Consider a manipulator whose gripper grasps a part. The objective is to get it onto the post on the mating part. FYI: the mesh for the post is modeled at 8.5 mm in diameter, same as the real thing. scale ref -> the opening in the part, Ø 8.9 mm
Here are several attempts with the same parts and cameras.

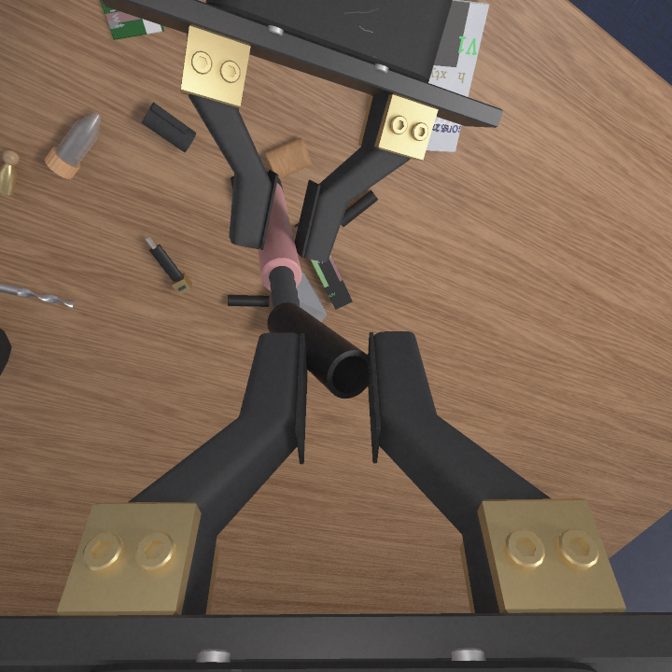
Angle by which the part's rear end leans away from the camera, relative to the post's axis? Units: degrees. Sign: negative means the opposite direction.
-15
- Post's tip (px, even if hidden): (287,312)
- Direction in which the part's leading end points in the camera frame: [-0.43, -0.33, 0.84]

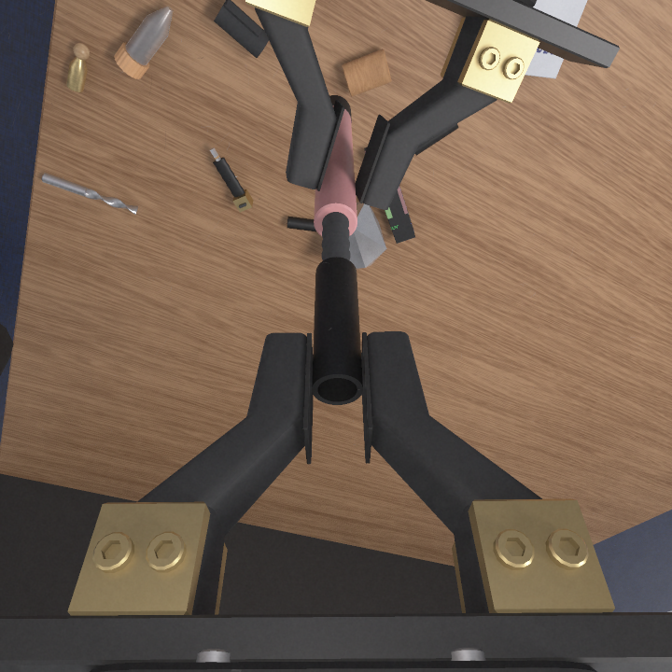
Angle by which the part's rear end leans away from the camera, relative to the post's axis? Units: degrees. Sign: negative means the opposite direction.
0
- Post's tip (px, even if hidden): (336,266)
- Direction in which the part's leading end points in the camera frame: [0.00, -0.74, 0.67]

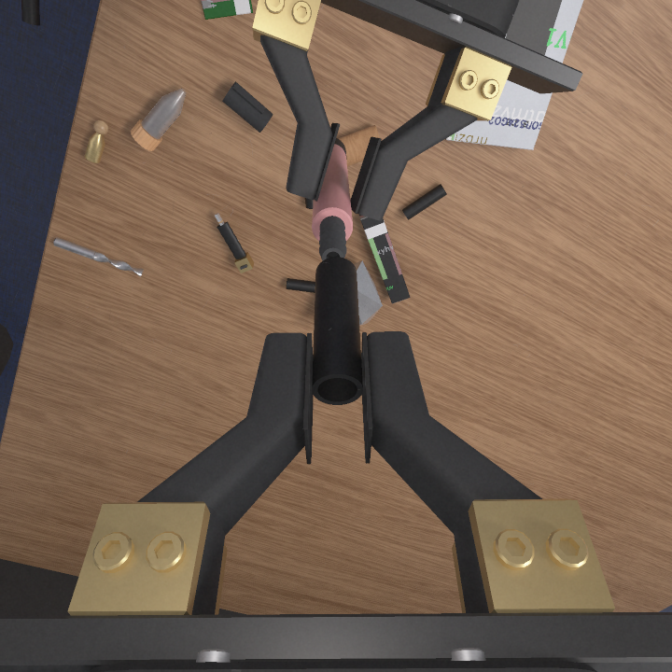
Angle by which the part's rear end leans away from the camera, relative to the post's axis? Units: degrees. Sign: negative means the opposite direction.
10
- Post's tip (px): (333,258)
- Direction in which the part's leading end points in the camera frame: [0.00, -0.74, 0.67]

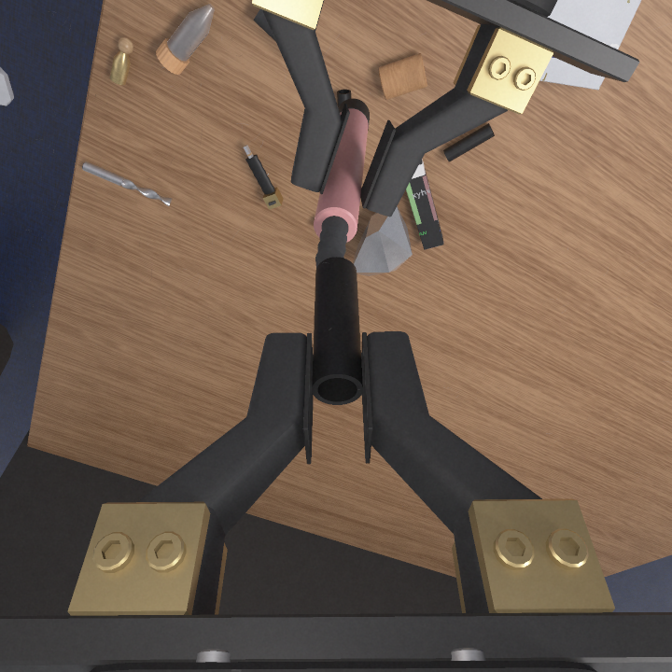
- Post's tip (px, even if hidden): (328,270)
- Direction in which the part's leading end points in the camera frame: [0.00, -0.74, 0.67]

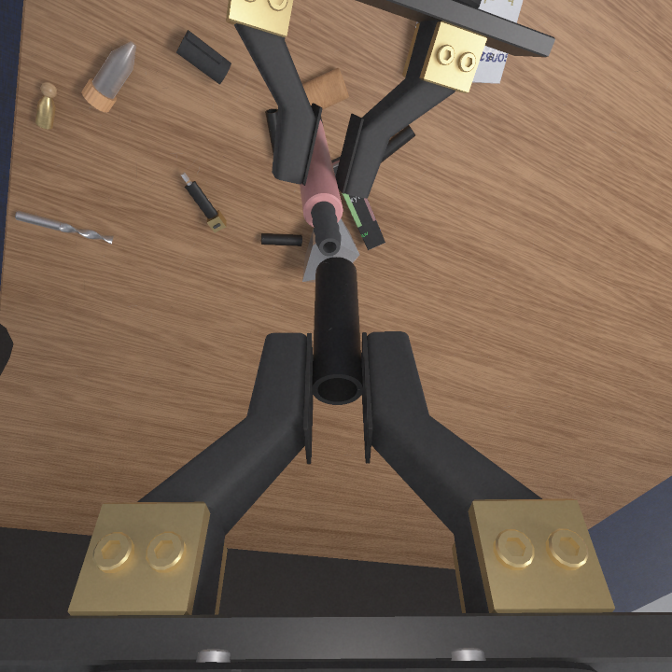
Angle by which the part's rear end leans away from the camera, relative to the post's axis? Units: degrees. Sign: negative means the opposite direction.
2
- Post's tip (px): (329,247)
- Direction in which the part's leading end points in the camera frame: [0.00, -0.74, 0.67]

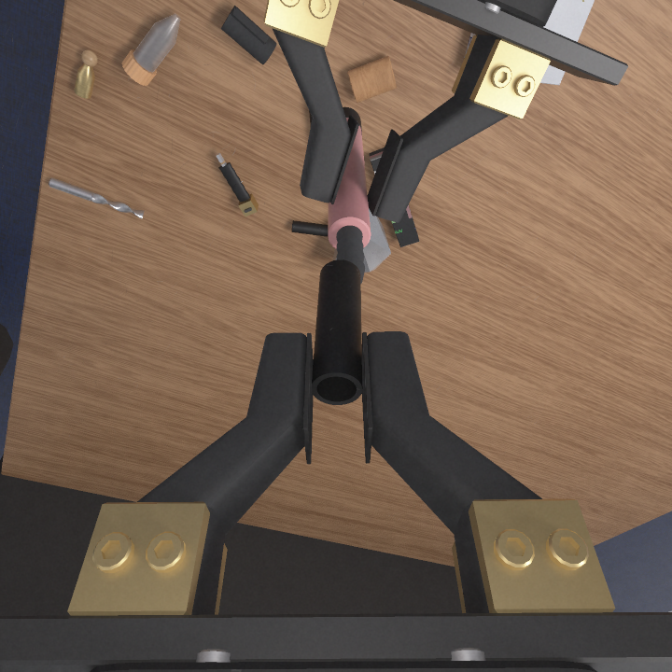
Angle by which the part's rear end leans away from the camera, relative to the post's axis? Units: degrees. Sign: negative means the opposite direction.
-2
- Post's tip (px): (351,279)
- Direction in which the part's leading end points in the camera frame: [0.03, -0.72, 0.69]

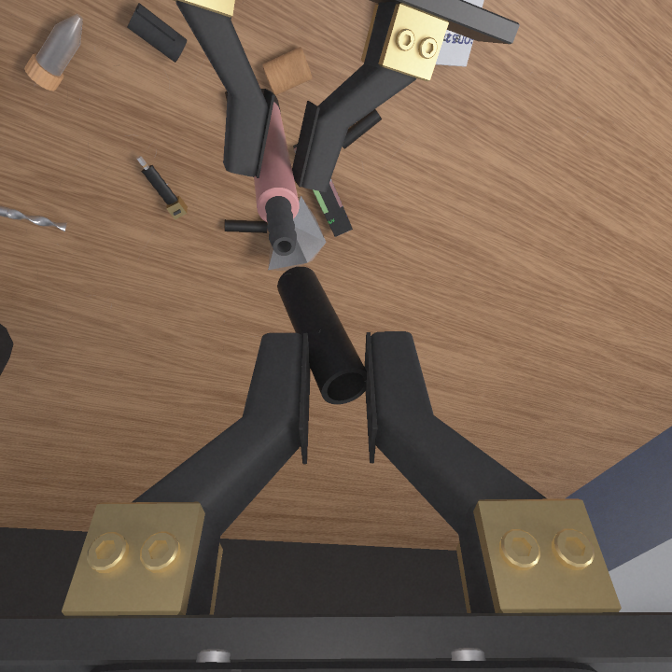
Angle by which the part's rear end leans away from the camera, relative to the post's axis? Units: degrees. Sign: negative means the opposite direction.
-3
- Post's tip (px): (284,246)
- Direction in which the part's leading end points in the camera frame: [-0.32, -0.65, 0.69]
